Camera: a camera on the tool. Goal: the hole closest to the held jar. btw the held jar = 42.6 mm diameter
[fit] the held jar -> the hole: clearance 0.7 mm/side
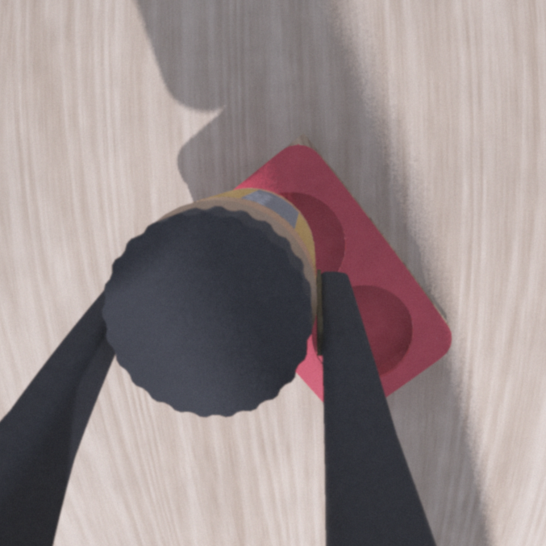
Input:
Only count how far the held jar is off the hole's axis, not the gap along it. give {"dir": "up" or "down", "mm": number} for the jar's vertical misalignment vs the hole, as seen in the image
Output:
{"dir": "up", "mm": 4.0}
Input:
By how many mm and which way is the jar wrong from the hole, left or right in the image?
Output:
12.2 mm left
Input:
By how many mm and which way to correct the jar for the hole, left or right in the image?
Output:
12.2 mm right
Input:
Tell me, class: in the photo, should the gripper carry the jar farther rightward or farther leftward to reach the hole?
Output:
It should carry it farther rightward.
